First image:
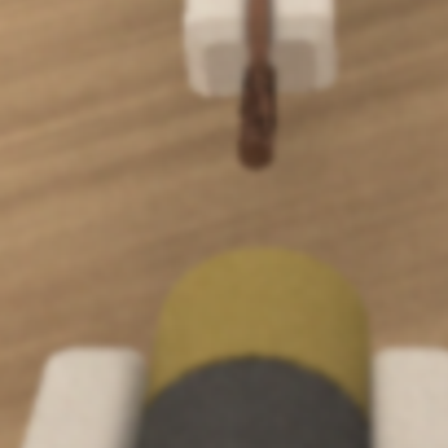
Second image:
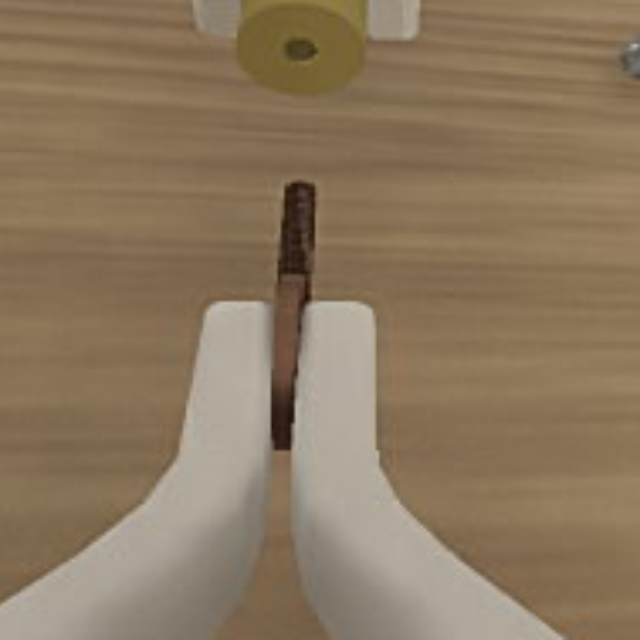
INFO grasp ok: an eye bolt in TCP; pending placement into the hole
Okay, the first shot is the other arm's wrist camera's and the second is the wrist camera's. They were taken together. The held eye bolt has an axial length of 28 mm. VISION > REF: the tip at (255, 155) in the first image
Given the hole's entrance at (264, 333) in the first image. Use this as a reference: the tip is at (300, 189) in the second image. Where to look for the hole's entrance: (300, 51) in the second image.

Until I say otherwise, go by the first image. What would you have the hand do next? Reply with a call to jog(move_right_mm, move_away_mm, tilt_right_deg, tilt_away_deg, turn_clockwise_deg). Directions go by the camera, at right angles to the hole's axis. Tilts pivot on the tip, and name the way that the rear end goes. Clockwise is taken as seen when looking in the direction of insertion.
jog(2.4, 0.5, 2, -1, 0)
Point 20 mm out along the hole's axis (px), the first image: (277, 183)
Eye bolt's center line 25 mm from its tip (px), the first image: (262, 28)
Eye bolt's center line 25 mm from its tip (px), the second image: (286, 405)
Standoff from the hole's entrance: 23 mm
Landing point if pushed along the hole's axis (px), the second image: (316, 47)
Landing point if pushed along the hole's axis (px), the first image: (237, 326)
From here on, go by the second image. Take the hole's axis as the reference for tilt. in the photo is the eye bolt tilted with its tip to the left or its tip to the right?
left
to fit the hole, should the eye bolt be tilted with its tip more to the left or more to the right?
right
